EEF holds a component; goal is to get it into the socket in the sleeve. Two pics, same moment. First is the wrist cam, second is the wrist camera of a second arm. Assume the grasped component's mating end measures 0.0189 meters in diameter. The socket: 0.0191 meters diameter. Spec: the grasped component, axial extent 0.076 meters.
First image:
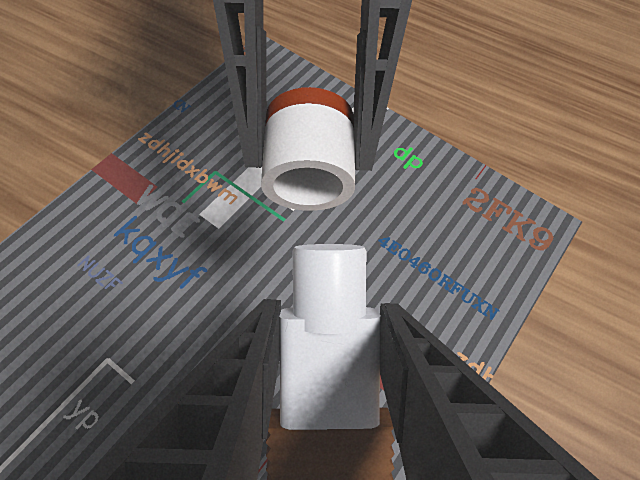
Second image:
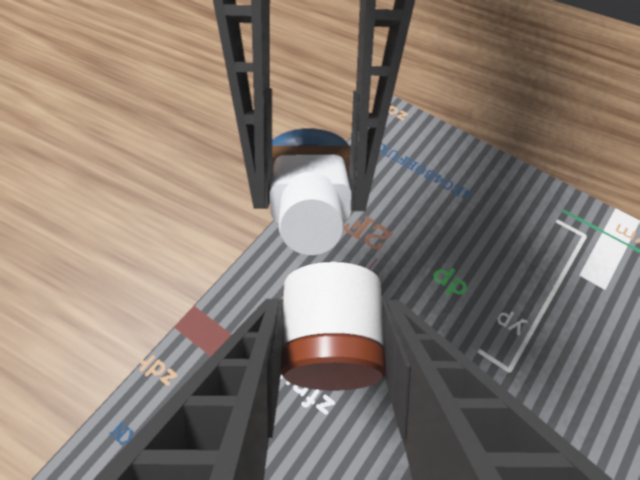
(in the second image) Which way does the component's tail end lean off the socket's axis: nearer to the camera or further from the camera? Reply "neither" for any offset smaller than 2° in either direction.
further

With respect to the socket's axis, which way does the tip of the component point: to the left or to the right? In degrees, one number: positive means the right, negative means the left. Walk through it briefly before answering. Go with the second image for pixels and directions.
Tip at [311, 227]
50 mm back along its center line: [309, 168]
If it were straight, that would be at [313, 104]
The difference has a component of 5.0 px to the left
At about 2.8 px/mm, that's 5.0 / 2.8 = 1.8 mm
Its tail end leans asin(1.8 / 50) = 2° that way, so its tip points to the right
Final answer: 2

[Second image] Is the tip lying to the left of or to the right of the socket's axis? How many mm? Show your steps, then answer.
Tip at [311, 227], socket at [332, 285]
Gap along the axis ≈ 18.1 mm
Pushed straight in, it lands at [310, 284]
Its miss has a component of 21.7 px to the left
Scale that way ≈ 3.73 px/mm
Offset = 21.7 / 3.73 = 5.8 mm
Final answer: left, 5.8 mm
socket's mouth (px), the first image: [308, 187]
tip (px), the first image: [329, 247]
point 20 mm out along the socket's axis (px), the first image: [306, 254]
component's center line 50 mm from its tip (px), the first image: [329, 435]
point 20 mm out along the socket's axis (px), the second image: [331, 223]
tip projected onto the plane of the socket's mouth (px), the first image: [329, 186]

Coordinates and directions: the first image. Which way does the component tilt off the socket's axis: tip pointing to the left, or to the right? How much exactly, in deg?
left, 1°

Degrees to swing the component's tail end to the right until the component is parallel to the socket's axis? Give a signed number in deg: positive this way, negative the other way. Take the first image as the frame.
-1

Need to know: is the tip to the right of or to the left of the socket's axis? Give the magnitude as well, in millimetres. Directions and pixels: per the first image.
right, 5.8 mm

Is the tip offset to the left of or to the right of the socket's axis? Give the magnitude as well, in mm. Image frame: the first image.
right, 5.8 mm
